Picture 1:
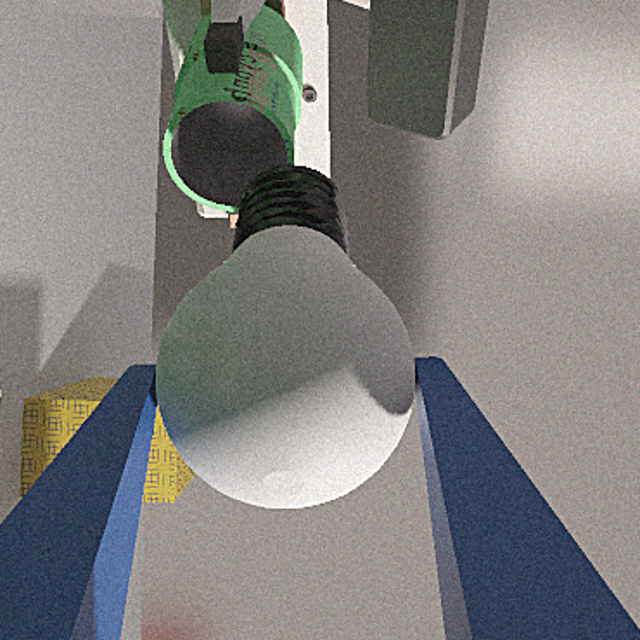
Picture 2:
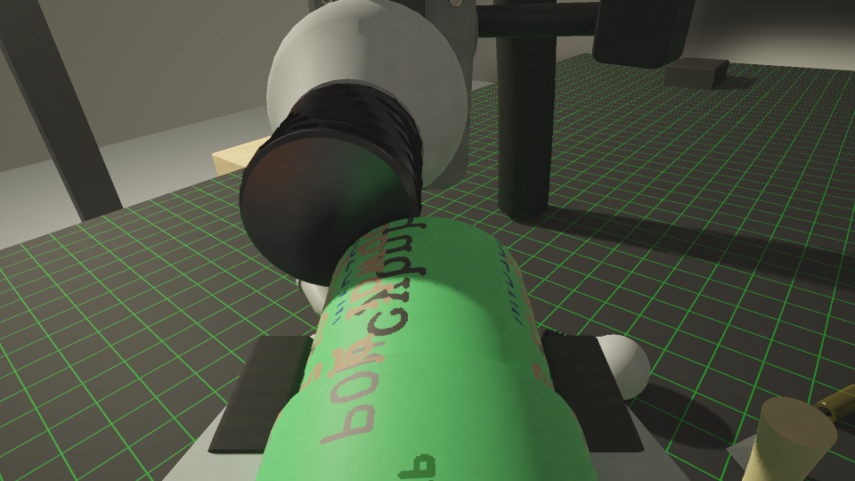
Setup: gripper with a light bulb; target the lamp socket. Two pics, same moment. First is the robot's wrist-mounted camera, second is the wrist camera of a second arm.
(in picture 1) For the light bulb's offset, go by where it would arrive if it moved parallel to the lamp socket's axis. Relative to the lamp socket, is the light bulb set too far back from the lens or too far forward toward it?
Too far back from the lens, 11.3 mm.

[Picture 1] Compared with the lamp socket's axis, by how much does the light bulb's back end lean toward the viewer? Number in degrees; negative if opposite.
0.0
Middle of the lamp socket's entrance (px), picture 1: (229, 156)
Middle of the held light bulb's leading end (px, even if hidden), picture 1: (292, 209)
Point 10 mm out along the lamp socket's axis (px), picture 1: (225, 179)
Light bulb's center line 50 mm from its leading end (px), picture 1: (287, 357)
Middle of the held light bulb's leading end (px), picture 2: (329, 219)
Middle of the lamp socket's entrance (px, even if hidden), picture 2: (427, 301)
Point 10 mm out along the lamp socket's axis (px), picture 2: (427, 264)
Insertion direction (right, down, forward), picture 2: [0.01, 0.53, -0.85]
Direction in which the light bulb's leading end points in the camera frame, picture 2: [0.01, 0.53, -0.85]
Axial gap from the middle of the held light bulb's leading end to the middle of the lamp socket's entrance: 0.12 cm
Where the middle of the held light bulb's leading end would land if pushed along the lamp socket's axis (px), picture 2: (327, 223)
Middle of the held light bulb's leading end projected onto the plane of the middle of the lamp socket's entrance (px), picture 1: (292, 206)
